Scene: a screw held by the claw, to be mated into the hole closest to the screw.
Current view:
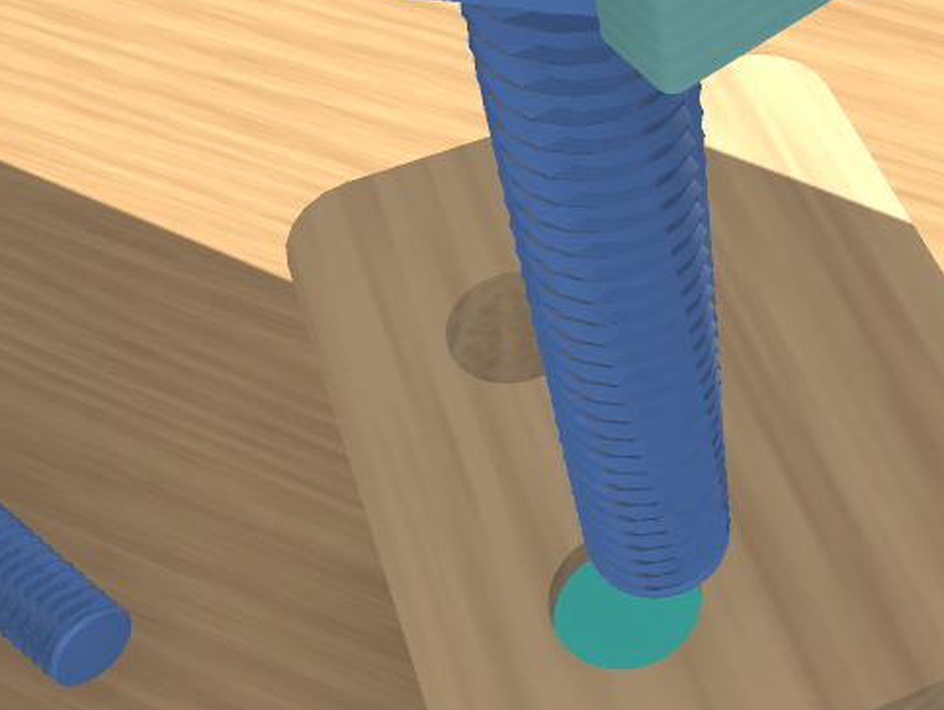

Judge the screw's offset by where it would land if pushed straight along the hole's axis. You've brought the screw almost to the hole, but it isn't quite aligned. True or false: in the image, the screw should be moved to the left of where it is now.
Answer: True
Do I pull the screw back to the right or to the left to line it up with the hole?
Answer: left
